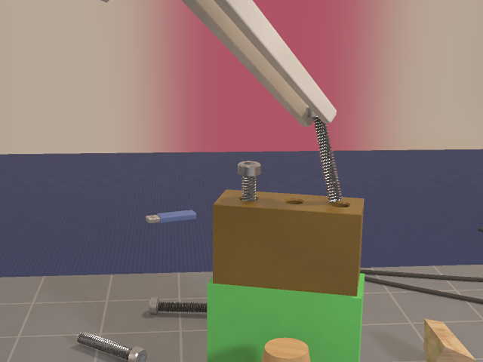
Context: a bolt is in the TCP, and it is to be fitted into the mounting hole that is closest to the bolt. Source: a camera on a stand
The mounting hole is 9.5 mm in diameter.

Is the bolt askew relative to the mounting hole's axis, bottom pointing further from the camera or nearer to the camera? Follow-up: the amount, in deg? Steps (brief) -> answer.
If it were straight, the bolt would be seen about 74° from end-on
It's seen about 82° from end-on
Its rear end leans 82 - 74 = 8° further from the camera, so its bottom points nearer to the camera
Final answer: nearer, 8 degrees
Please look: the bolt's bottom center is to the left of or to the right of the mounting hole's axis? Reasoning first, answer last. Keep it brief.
Bottom at [335, 200], mounting hole at [340, 204]
Gap along the axis ≈ 1.1 mm
Pushed straight in, it lands at [335, 202]
Its miss has a component of 5.0 px to the left
Scale that way ≈ 1.88 px/mm
Offset = 5.0 / 1.88 = 2.7 mm
Final answer: left
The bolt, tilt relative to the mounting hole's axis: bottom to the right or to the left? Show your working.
Bottom at [335, 200]
30 mm back along its center line: [324, 146]
If it were straight, that would be at [338, 146]
The difference has a component of 13.3 px to the left
At about 1.9 px/mm, that's 13.3 / 1.9 = 7.0 mm
Its rear end leans asin(7.0 / 30) = 13° that way, so its bottom points to the right
Final answer: right
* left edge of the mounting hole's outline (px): [331, 204]
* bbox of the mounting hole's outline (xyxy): [331, 202, 349, 207]
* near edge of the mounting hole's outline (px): [340, 207]
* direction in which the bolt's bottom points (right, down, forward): [0.20, 0.98, 0.09]
